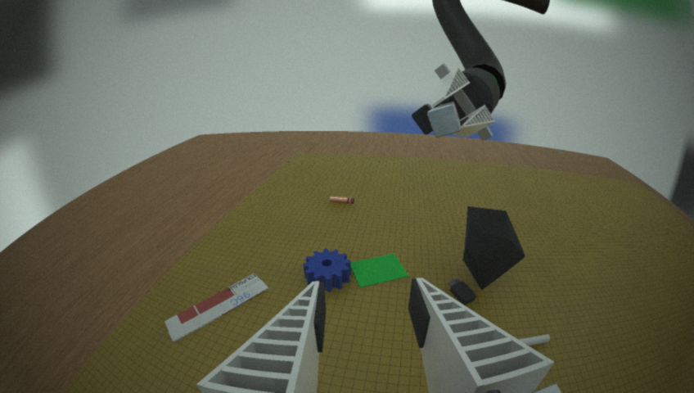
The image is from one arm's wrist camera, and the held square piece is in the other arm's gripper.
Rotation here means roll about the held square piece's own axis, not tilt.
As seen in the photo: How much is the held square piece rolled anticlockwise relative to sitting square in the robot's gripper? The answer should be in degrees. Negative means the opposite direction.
-17
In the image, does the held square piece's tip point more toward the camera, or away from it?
toward
